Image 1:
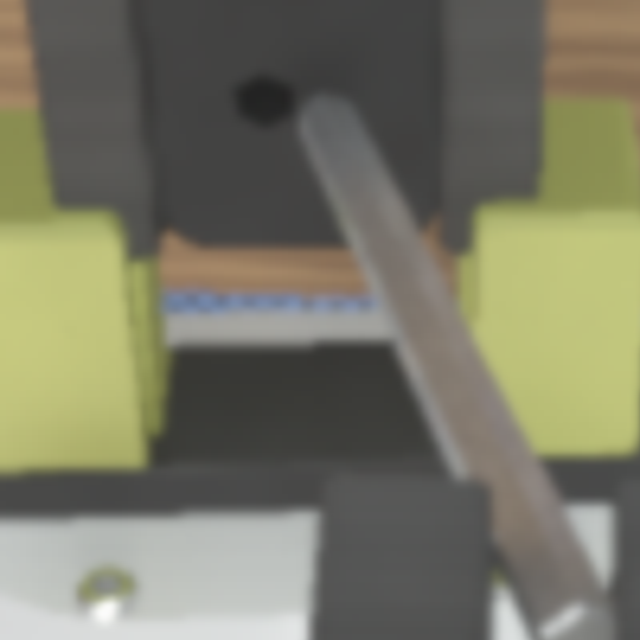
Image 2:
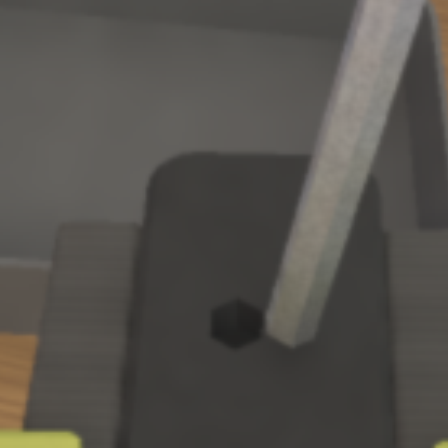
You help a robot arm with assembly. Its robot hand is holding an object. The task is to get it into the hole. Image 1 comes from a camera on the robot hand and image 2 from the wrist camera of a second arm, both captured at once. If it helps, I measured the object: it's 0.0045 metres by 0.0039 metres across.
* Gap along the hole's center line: 0.9 mm
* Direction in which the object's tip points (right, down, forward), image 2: [-0.21, 0.79, 0.58]
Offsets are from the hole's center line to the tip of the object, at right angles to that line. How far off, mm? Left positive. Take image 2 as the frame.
-4.5 mm
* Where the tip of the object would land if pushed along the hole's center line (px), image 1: [325, 110]
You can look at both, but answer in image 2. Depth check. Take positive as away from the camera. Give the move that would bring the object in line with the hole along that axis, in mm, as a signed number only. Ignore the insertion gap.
+0.9
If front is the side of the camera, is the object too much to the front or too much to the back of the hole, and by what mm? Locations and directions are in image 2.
Too much to the front, 0.9 mm.
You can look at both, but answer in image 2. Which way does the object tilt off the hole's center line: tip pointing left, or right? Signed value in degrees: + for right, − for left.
-10
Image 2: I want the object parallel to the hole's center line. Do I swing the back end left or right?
Left
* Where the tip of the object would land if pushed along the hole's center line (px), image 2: [288, 334]
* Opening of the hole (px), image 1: [265, 101]
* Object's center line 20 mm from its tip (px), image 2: [346, 144]
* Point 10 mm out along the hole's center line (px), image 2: [235, 263]
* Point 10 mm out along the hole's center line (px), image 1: [261, 183]
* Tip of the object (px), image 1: [325, 118]
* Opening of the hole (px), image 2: [236, 323]
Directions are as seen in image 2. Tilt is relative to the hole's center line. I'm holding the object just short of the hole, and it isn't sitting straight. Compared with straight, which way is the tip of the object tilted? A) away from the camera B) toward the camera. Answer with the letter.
B
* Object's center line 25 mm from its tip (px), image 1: [387, 244]
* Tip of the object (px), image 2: [289, 329]
